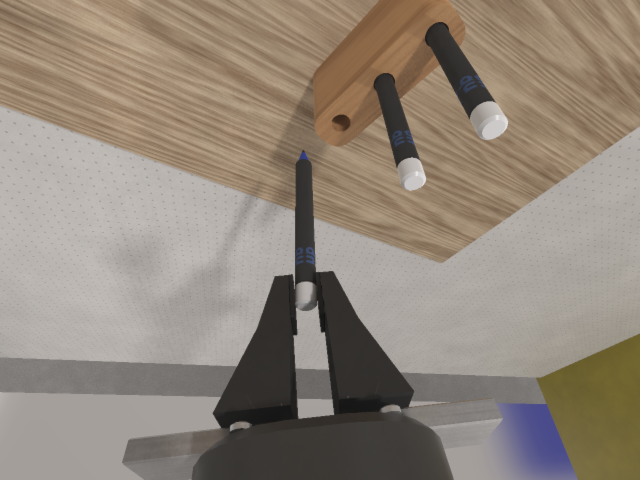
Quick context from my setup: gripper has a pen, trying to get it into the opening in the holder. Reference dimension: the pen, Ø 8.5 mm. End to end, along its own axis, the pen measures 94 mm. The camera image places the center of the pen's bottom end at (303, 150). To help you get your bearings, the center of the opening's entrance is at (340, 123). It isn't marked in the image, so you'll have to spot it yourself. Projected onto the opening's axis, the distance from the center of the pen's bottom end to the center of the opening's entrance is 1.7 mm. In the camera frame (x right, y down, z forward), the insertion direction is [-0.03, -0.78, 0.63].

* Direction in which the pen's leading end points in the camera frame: [-0.04, -0.79, 0.62]
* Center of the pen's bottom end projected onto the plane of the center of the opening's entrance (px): (303, 148)
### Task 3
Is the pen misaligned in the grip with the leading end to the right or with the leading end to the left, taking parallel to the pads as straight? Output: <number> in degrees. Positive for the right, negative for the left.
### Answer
3.4
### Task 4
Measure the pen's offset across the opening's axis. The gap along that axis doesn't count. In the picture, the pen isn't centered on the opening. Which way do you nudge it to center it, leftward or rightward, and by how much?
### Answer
Rightward, 20.5 mm
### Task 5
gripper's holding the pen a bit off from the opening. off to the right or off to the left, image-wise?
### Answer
to the left
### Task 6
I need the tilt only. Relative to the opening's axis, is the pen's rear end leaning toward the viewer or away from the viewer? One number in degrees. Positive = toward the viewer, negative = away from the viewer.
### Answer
-0.7
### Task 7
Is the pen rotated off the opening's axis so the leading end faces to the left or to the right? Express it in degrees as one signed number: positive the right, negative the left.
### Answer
-0.6
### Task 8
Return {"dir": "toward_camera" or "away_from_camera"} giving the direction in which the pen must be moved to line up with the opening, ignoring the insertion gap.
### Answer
{"dir": "toward_camera"}
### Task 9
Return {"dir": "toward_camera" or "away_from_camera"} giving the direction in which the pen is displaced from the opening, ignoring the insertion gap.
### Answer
{"dir": "away_from_camera"}
